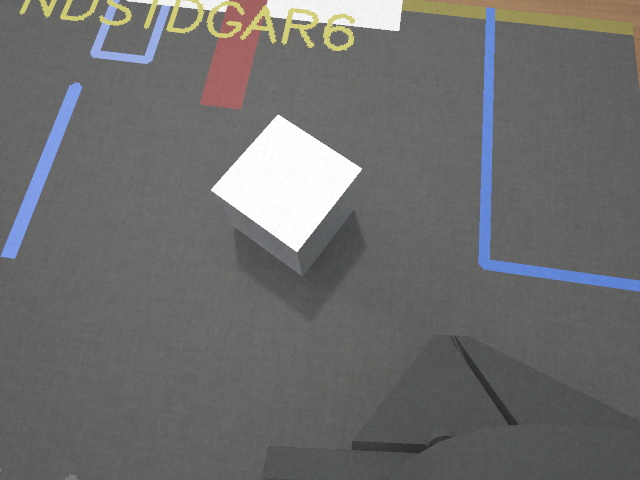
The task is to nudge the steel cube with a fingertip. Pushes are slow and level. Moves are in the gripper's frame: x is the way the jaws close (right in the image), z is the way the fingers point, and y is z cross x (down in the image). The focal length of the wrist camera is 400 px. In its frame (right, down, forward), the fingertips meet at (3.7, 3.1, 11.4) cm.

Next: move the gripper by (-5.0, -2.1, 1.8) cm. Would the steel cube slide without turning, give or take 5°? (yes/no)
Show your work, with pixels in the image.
The push goes from (448, 346) to (279, 247).
In the image, it goes mostly left.
The center of mass is at (291, 200). Projected to the push's height, it's at (292, 210).
The push's line passes below the center of mass.
Pushing left, below the center of mass, turns it clockwise.
Answer: no
